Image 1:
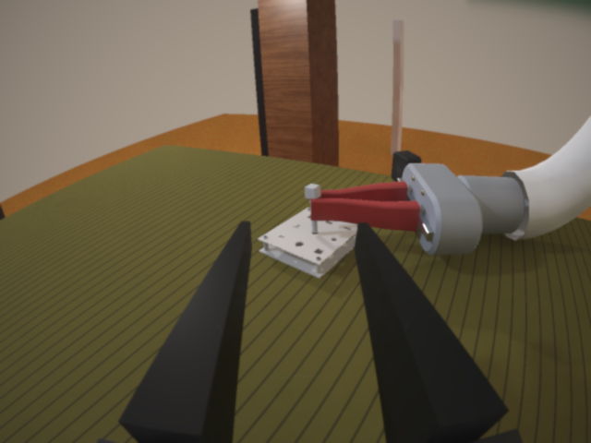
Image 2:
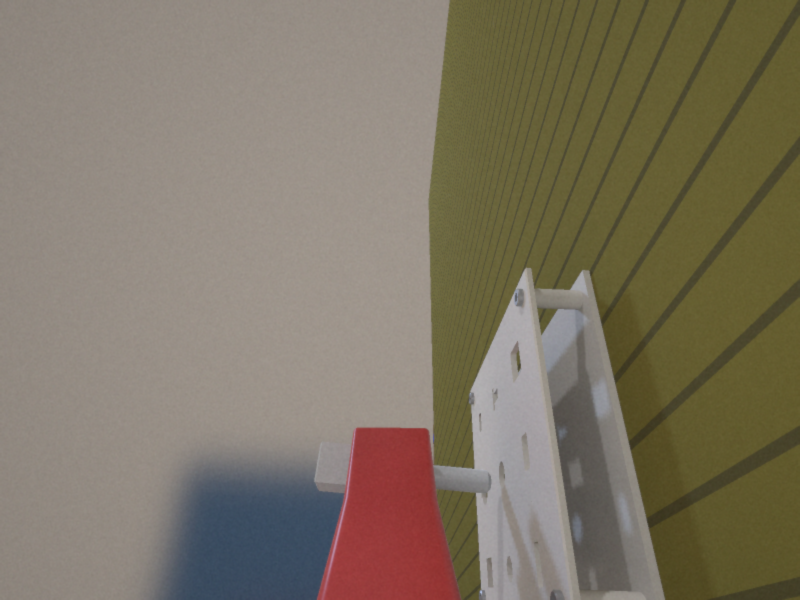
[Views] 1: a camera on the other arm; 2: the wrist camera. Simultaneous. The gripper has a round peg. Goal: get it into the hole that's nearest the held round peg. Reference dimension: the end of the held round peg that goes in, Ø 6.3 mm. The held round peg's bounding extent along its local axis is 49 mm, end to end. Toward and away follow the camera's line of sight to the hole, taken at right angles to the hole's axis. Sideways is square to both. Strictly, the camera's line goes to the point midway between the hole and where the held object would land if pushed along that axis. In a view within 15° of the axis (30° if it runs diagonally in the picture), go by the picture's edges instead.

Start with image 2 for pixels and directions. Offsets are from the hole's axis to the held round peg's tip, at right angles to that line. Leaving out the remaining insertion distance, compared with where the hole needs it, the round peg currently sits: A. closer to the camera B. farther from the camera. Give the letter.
B
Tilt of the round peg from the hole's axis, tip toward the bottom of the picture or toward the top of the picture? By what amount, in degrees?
down, 3 degrees
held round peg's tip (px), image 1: (314, 231)
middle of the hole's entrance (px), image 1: (315, 232)
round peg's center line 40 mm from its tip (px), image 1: (312, 194)
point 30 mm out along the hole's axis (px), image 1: (314, 206)
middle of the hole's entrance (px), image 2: (501, 474)
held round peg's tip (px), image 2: (489, 482)
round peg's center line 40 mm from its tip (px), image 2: (350, 469)
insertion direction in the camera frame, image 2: [1.00, 0.04, 0.00]
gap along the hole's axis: 3.0 mm
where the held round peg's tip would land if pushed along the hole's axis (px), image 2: (500, 482)
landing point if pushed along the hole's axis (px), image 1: (314, 234)
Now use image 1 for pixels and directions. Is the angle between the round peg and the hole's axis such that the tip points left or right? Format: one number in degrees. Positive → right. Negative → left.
1
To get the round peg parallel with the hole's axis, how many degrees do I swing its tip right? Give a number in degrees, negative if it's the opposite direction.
-1
